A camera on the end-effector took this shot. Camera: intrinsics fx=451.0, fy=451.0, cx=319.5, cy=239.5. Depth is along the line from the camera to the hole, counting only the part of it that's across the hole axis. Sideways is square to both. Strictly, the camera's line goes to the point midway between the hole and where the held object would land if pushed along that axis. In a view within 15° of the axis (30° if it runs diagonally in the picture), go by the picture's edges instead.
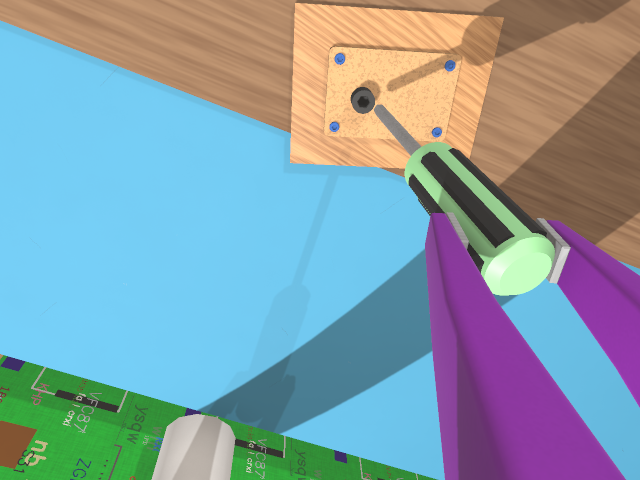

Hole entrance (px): (363, 102)
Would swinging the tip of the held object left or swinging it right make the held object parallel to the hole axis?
Right
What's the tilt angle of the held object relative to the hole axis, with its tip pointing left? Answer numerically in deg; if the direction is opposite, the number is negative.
6
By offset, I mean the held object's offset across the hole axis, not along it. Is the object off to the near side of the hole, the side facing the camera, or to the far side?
far
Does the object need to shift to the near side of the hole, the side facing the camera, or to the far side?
near
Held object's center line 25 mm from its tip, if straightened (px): (386, 123)
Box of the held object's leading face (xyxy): [373, 104, 383, 114]
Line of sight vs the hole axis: 16 degrees
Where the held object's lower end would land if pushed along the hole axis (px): (375, 104)
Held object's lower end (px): (378, 109)
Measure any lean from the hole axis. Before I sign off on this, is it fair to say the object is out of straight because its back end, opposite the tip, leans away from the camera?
Yes
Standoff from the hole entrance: 9 mm
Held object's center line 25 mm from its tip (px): (396, 129)
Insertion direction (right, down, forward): [-0.04, -0.51, 0.86]
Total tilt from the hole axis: 13 degrees
